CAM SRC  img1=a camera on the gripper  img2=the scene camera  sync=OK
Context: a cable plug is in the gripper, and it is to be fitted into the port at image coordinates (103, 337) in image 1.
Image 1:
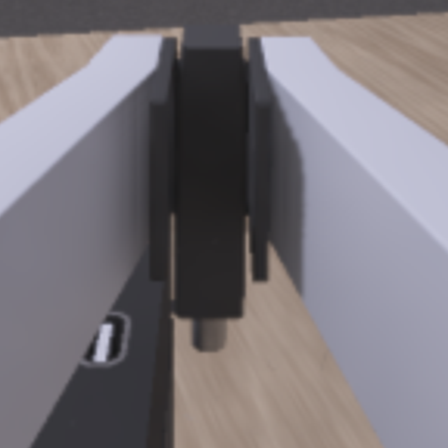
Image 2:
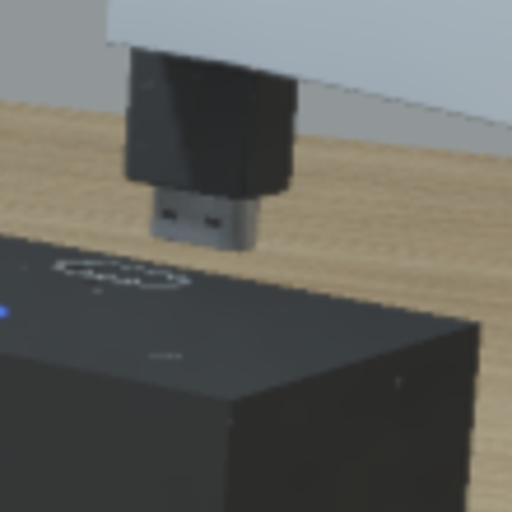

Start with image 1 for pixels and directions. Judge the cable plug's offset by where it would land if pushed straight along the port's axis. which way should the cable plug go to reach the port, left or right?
left

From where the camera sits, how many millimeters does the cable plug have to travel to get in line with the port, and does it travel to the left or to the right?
16.2 mm, to the left

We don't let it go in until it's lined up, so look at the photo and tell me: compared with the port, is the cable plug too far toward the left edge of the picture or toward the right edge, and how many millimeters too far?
Toward the right edge, 16.2 mm
